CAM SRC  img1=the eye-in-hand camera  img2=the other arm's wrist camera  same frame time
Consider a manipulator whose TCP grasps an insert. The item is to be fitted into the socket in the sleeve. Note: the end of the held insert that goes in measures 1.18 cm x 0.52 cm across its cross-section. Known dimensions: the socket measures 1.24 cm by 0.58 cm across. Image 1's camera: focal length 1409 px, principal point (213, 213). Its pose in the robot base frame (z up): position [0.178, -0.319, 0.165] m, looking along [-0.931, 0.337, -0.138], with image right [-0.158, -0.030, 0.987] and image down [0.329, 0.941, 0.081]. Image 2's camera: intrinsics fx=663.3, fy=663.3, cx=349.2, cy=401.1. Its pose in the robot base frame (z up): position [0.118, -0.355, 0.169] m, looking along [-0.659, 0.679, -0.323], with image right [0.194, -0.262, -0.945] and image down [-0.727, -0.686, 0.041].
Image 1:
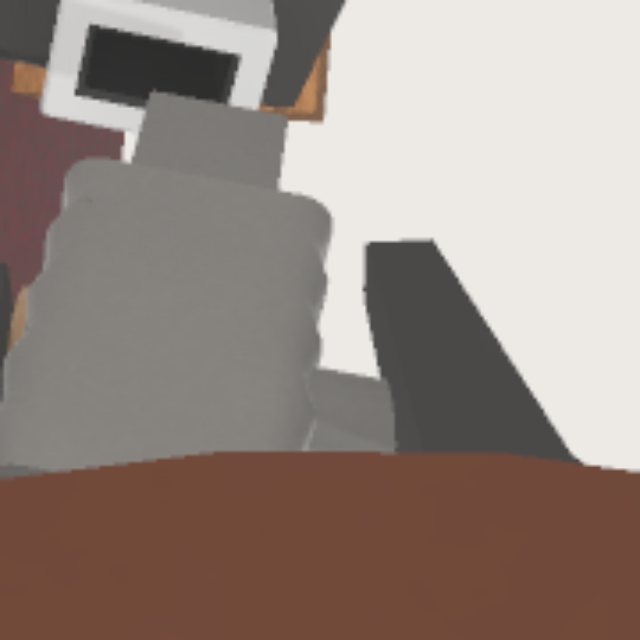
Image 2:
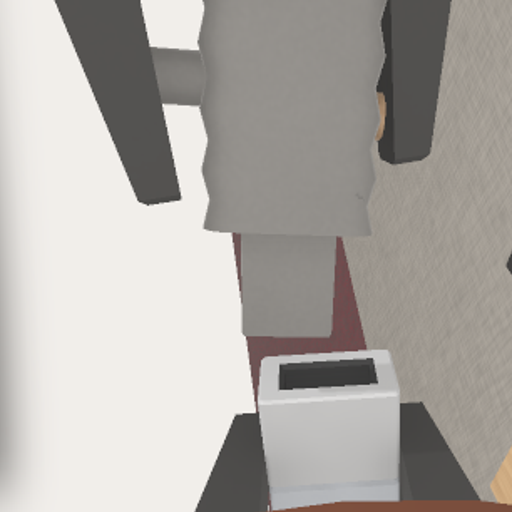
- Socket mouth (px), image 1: (157, 75)
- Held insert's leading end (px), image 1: (215, 126)
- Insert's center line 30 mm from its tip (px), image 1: (163, 378)
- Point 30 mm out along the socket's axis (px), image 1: (150, 261)
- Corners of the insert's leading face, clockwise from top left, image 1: (154, 91), (285, 115), (275, 161), (148, 137)
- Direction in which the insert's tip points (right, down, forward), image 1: [0.12, -0.63, 0.77]
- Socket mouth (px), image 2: (327, 373)
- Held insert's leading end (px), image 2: (285, 330)
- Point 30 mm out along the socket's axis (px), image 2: (313, 153)
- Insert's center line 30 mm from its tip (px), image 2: (291, 86)
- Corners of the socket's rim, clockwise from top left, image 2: (284, 366), (369, 360), (372, 381), (283, 387)
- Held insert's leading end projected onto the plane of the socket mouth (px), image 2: (290, 375)
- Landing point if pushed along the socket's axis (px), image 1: (214, 89)
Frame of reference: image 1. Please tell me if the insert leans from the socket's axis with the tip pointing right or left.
Right
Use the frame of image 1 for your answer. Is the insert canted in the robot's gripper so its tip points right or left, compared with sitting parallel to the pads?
Right
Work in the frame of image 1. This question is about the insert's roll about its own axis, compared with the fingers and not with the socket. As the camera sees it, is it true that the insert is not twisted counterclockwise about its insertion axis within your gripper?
Yes
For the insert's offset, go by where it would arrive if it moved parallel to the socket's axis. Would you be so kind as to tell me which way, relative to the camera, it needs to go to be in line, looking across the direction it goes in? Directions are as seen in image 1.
Toward the camera
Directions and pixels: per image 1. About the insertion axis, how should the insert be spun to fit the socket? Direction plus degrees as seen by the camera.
CW 5°
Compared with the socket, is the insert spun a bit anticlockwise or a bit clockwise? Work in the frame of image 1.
anticlockwise
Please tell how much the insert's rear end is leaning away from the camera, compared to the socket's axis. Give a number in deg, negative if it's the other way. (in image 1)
8
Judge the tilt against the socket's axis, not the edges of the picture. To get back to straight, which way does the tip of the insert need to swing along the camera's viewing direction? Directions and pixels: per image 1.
Away from the camera
